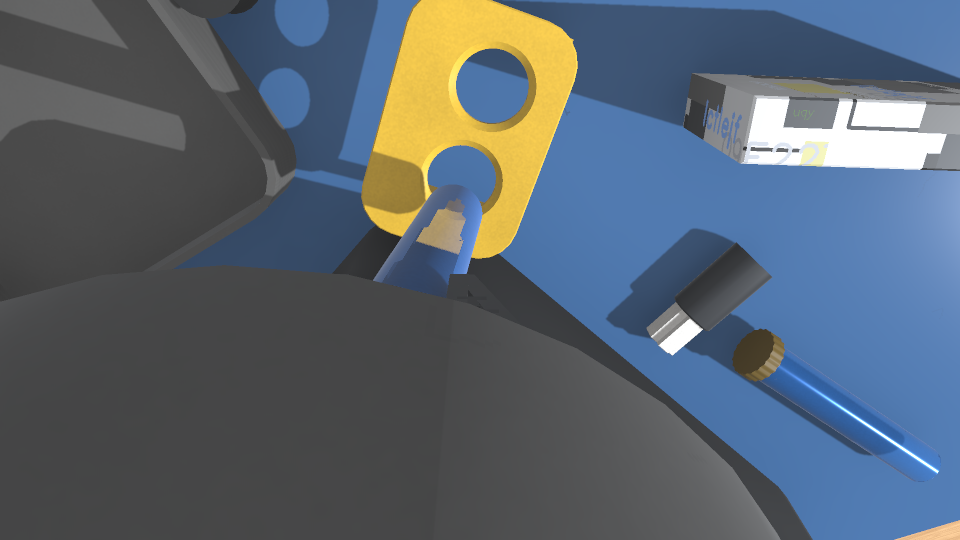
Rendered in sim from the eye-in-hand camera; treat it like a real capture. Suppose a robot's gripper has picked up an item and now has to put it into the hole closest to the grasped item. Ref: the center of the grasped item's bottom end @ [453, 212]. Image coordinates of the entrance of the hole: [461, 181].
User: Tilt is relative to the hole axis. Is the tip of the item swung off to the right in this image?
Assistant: Yes.

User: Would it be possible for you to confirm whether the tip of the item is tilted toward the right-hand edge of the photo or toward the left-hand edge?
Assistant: It is tilted toward the right-hand edge.

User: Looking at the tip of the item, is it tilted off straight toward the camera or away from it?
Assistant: Away

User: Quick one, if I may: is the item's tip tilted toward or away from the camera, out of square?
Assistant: Away

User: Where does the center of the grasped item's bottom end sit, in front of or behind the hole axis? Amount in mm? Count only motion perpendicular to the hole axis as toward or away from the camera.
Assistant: behind, 6 mm
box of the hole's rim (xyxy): [426, 146, 496, 214]
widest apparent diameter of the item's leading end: 52 px
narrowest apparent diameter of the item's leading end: 50 px
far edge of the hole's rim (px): [457, 214]
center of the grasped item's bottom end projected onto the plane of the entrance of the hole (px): [454, 202]
